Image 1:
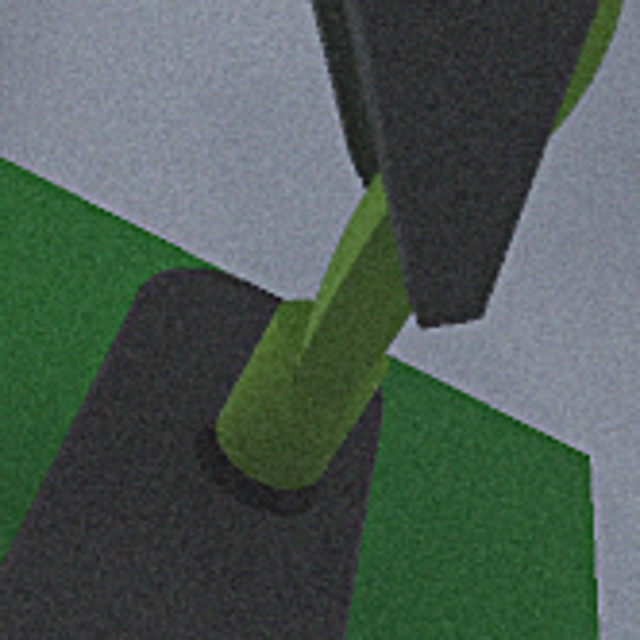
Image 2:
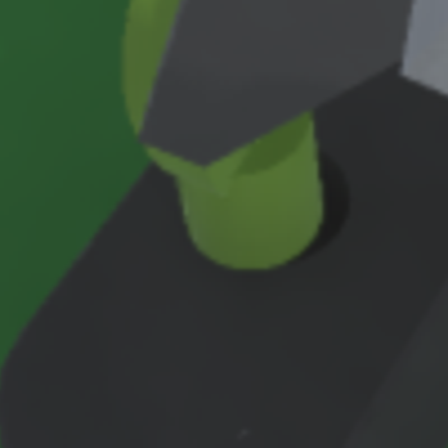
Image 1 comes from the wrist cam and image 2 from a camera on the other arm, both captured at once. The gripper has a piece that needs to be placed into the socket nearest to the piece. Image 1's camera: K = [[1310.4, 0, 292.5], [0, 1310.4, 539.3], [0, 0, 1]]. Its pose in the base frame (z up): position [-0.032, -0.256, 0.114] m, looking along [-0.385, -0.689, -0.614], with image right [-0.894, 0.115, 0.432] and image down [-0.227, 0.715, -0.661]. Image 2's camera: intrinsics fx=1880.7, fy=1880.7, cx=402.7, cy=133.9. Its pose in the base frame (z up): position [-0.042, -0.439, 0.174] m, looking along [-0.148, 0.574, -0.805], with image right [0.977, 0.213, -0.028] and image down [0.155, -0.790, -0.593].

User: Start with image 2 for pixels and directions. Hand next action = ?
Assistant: Shift the piece 1.8 mm right and 1.6 mm farther from the camera. Then guide it straight in.
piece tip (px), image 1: (268, 448)
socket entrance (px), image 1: (257, 465)
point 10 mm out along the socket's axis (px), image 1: (301, 391)
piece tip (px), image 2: (254, 214)
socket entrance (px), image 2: (273, 200)
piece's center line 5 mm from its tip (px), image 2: (249, 182)
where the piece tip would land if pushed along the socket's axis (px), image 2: (255, 219)
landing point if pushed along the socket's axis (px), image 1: (265, 453)
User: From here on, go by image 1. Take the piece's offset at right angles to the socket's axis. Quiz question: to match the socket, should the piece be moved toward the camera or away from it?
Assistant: Toward it
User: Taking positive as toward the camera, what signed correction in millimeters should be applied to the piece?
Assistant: +2.5 mm
